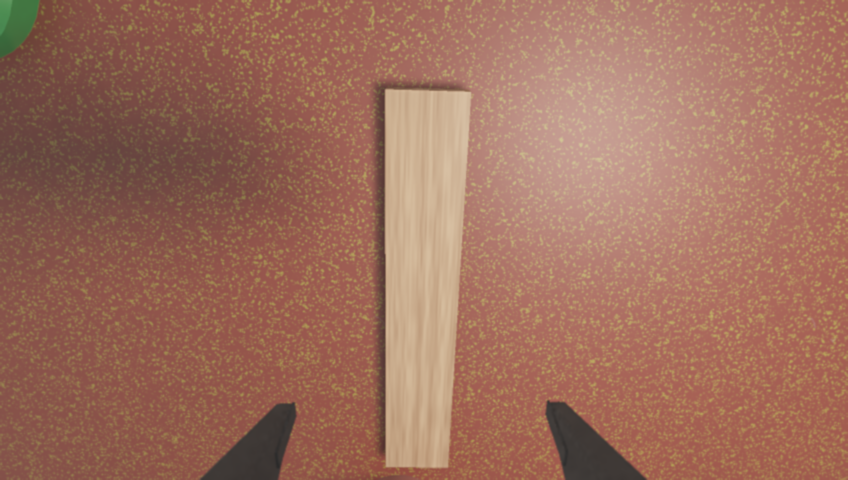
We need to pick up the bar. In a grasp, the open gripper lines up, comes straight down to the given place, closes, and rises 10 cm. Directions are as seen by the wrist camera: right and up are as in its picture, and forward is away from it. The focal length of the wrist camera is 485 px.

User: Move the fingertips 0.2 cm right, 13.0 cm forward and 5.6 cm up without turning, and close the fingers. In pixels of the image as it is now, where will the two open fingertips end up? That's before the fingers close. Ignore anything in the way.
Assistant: (363, 221) and (489, 221)

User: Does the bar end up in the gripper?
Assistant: No
